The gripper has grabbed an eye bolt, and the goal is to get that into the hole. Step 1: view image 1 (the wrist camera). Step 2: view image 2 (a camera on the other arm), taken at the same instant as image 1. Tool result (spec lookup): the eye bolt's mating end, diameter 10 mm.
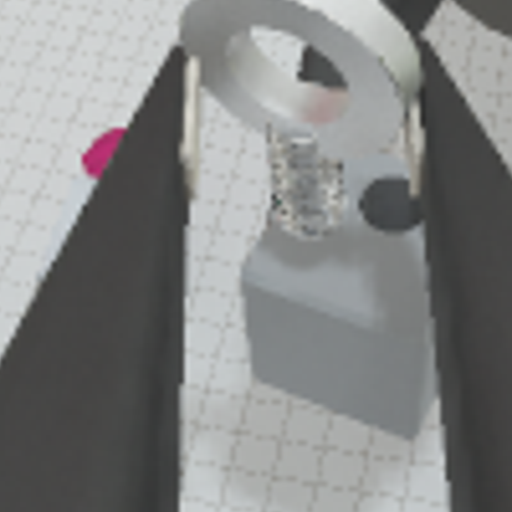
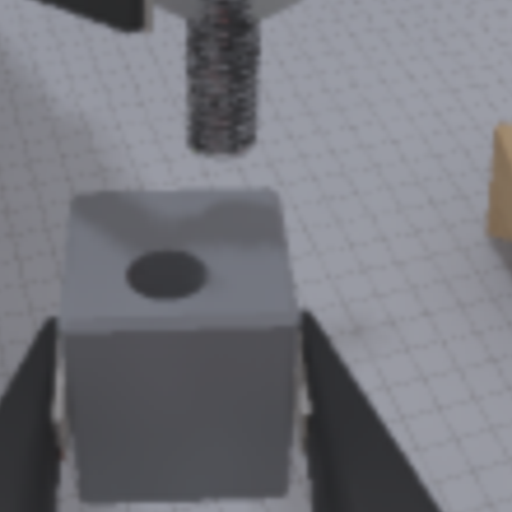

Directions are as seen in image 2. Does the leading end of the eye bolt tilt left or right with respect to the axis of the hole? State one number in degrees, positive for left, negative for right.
1
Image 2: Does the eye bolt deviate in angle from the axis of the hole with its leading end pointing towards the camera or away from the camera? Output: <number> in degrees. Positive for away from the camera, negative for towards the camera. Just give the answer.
-2
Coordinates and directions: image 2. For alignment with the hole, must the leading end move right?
No
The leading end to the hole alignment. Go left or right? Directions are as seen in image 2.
Left
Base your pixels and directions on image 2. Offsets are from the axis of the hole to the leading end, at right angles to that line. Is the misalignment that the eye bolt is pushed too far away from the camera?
Yes
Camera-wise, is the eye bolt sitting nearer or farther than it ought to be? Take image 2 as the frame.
farther
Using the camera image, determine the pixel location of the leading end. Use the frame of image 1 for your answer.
[310, 210]
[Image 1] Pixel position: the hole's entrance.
[394, 204]
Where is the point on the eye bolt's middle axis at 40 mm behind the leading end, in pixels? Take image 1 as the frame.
[295, 26]
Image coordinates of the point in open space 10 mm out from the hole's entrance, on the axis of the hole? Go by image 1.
[396, 165]
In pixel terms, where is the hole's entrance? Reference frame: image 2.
[167, 274]
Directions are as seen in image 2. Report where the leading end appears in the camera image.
[221, 143]
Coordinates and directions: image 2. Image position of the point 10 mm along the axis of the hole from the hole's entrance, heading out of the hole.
[164, 212]
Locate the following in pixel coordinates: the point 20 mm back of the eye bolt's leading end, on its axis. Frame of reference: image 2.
[223, 6]
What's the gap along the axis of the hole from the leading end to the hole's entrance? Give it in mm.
12 mm
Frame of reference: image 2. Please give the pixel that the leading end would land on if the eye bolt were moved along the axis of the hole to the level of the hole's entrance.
[221, 214]
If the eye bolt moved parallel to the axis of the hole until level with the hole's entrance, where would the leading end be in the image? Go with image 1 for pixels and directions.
[311, 254]
